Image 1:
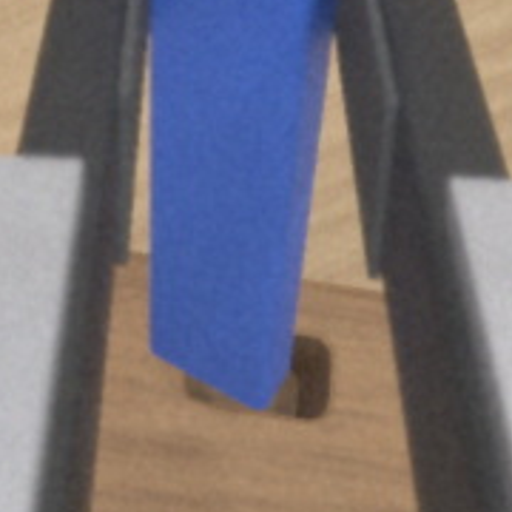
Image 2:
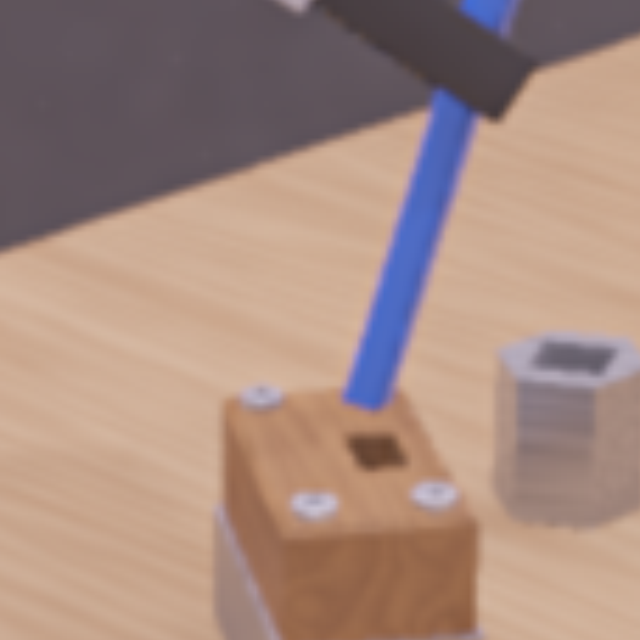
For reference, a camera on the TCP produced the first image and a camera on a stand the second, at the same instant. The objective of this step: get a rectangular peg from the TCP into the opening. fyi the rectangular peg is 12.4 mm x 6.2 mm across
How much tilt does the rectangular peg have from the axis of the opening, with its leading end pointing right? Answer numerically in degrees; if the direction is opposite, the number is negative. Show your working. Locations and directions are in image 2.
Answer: Leading end at (365,402)
50 mm back along its center line: (464,86)
If it were straight, that would be at (370,89)
The difference has a component of 95.1 px right
At about 6.82 px/mm, that's 95.1 / 6.82 = 13.9 mm
Its rear end leans asin(13.9 / 50) = 16° that way, so its leading end points left
So: -16
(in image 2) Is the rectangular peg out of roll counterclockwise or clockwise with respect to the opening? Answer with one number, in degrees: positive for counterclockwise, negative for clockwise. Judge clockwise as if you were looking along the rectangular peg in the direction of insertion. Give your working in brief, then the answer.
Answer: Across its leading end, its midline runs from (349,397) to (382,408)
Matched to the opening, that would run from (349,398) to (382,406)
So it's rolled about 24° clockwise
So: -24
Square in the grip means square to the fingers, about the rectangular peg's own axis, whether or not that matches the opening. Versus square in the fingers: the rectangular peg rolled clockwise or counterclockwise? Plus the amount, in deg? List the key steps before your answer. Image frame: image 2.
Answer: Across its leading end, its midline runs from (349,397) to (382,408)
Square in the fingers, that would run from (349,399) to (381,406)
So it's rolled about 27° clockwise
So: 27° clockwise
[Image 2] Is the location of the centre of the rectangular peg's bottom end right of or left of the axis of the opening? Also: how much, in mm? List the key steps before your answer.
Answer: Leading end at (365,402), opening at (376,450)
Gap along the axis ≈ 5.9 mm
Pushed straight in, it lands at (365,438)
Its miss has a component of 11.8 px left
Scale that way ≈ 6.59 px/mm
Offset = 11.8 / 6.59 = 1.8 mm
So: 1.8 mm left
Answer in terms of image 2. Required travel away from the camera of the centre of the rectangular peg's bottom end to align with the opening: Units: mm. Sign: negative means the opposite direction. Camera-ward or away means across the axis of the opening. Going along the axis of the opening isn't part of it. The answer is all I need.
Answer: -4.6
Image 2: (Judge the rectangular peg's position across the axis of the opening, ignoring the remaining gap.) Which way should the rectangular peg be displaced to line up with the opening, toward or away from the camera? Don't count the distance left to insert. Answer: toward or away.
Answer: toward
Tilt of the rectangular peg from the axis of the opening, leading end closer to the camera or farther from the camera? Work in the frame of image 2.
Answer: closer
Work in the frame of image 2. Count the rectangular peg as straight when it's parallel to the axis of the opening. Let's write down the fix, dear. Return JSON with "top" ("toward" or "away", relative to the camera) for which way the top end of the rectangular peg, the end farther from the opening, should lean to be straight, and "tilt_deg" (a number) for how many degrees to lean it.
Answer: {"top": "toward", "tilt_deg": 13}
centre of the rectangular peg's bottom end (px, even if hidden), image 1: (218,358)
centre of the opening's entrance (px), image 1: (259,368)
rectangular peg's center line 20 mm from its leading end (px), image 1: (226,237)
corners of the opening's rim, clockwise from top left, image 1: (192,315), (333,339), (328,422), (183,398)
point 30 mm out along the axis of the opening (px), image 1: (327,306)
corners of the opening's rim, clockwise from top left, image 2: (341,434), (392,430), (412,466), (360,470)
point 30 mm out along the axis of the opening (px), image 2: (379,265)
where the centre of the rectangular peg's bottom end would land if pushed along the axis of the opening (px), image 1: (209,368)
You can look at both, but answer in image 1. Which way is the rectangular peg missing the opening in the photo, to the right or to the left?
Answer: It's missing it to the left.
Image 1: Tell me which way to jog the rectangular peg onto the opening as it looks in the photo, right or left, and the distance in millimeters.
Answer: Right, 4.9 millimeters
